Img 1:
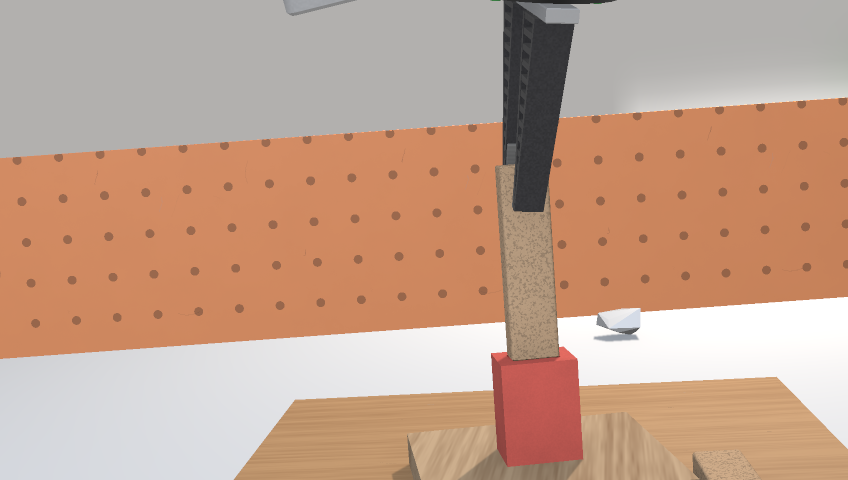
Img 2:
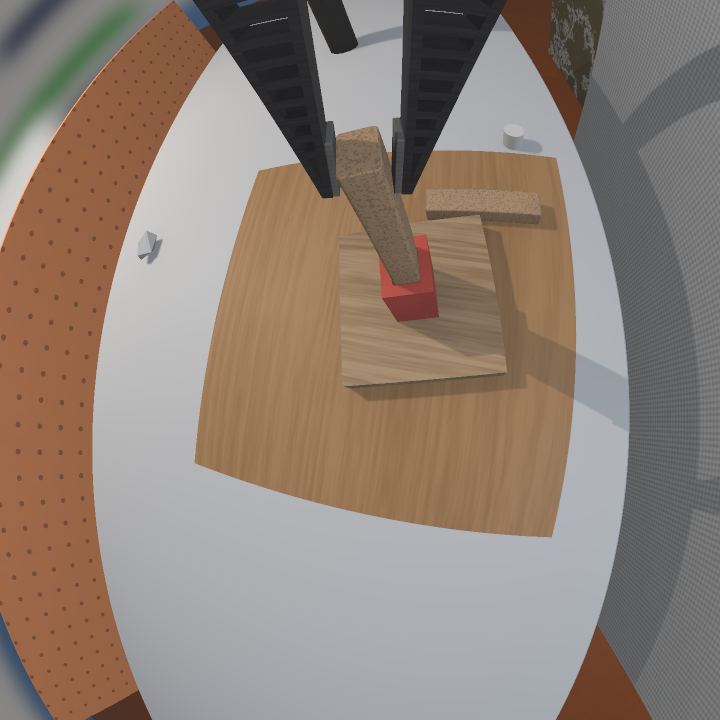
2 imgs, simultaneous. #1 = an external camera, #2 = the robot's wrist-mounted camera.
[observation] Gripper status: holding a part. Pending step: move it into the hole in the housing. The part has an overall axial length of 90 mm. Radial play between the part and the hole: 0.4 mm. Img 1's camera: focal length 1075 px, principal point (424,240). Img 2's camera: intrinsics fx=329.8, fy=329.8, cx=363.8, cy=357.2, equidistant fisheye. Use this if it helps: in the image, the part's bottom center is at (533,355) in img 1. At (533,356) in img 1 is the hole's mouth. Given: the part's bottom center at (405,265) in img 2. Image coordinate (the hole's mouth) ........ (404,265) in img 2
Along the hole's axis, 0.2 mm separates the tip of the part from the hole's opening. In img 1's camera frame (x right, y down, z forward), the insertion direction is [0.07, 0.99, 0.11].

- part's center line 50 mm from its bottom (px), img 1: (526,250)
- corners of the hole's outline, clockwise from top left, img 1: (505,354), (553,350), (561,357), (511,362)
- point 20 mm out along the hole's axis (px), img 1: (530,314)
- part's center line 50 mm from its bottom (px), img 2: (385,214)
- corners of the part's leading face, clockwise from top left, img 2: (391,250), (415,246), (419,281), (393,284)
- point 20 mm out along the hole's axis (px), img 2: (398,248)
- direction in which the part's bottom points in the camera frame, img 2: [0.27, 0.17, 0.95]
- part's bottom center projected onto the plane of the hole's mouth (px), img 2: (405,265)
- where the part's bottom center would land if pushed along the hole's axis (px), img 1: (533,356)
